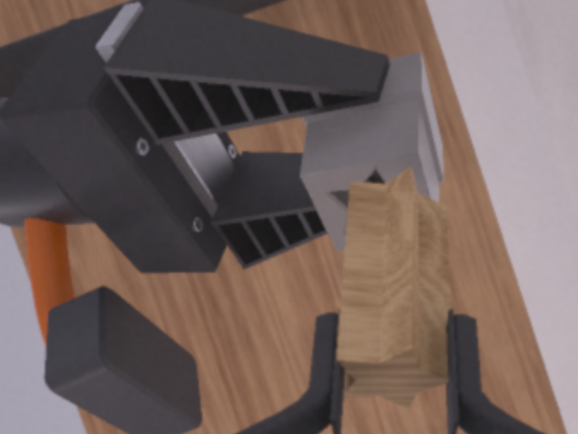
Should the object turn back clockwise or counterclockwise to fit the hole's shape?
counterclockwise
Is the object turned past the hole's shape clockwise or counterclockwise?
clockwise
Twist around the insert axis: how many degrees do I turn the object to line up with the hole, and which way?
14°, counterclockwise
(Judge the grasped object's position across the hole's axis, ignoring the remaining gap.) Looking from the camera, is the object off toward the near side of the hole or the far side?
Near side
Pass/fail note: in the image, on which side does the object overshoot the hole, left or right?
Right
